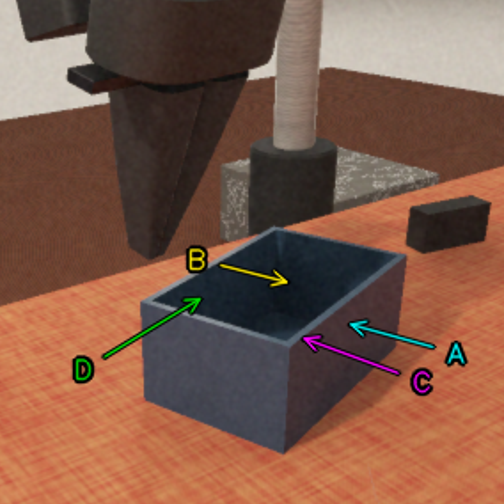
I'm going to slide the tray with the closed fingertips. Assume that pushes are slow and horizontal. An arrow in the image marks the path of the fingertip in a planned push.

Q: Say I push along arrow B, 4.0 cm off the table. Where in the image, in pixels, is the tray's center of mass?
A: (277, 336)

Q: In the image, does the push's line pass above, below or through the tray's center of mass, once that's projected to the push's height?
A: Above it

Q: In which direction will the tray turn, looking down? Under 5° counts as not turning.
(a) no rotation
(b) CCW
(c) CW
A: c
